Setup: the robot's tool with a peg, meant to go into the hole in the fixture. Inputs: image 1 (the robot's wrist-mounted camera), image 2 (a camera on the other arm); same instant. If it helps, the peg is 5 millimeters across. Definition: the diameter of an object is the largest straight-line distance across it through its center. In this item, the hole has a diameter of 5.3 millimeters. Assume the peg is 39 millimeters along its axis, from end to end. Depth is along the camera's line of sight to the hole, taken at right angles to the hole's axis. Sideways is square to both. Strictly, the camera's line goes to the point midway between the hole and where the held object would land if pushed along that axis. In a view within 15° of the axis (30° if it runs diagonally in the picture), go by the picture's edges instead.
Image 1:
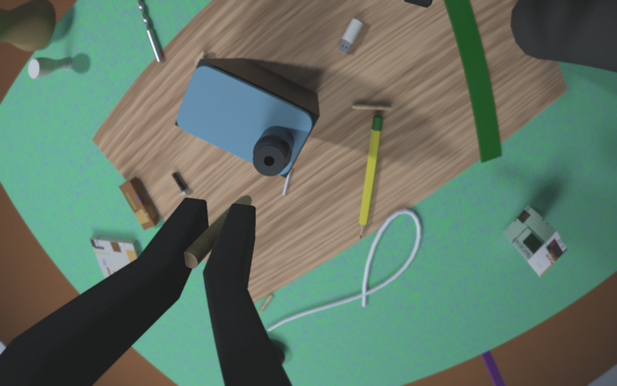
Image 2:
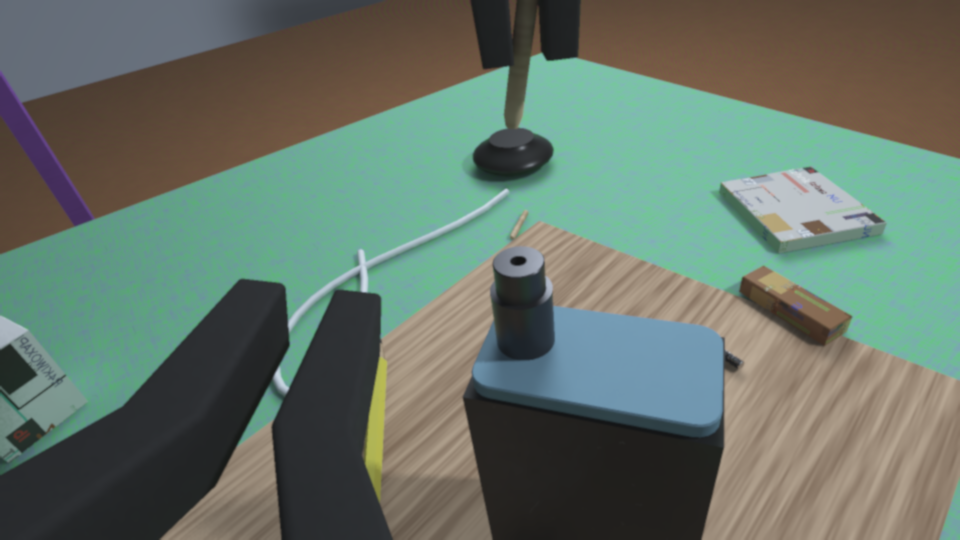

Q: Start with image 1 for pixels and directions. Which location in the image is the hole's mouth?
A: [269, 161]
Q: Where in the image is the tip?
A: [247, 199]
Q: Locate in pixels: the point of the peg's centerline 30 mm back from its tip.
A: [206, 242]
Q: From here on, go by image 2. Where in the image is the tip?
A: [511, 126]
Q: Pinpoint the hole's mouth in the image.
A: [518, 260]
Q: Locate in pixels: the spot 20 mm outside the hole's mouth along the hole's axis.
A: [513, 206]
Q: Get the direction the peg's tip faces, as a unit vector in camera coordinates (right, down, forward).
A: [-0.08, 0.78, 0.62]
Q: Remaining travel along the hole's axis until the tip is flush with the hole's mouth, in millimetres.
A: 45.2 mm
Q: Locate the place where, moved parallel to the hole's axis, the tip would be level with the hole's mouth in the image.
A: [523, 261]
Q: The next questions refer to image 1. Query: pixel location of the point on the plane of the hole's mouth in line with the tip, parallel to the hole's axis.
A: [265, 159]
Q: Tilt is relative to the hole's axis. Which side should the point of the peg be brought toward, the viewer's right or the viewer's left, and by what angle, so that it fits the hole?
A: The viewer's left, 11.1°
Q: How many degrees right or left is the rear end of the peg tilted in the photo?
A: 11.1° left.
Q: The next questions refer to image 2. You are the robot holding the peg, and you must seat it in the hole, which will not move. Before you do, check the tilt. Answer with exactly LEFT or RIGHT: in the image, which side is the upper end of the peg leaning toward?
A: RIGHT
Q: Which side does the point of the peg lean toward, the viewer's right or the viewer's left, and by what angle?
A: The viewer's left, 11.4°
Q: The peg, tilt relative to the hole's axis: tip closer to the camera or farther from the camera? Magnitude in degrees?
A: farther, 0.5°
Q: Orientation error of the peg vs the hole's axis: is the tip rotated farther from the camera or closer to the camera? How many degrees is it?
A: farther, 0.5°
